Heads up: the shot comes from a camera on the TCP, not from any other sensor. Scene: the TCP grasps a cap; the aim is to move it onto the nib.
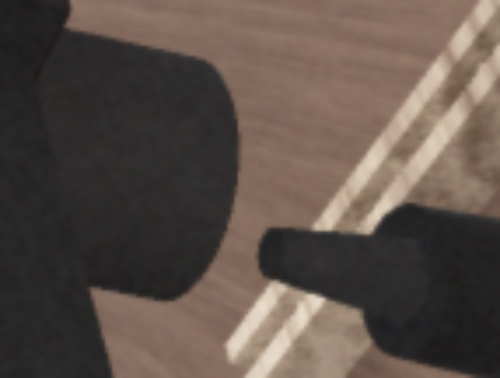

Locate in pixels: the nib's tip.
(271, 252)
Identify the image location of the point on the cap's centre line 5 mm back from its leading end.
(107, 163)
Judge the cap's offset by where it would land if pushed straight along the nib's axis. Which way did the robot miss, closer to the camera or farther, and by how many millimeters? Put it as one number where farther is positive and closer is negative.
+3 mm
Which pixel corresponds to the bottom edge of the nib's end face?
(267, 278)
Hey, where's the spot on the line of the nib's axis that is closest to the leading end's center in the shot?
(195, 237)
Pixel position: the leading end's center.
(179, 178)
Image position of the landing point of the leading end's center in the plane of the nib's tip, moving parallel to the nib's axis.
(252, 193)
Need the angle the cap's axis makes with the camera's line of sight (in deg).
64°
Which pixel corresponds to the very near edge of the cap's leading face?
(238, 189)
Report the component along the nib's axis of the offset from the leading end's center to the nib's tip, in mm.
5 mm
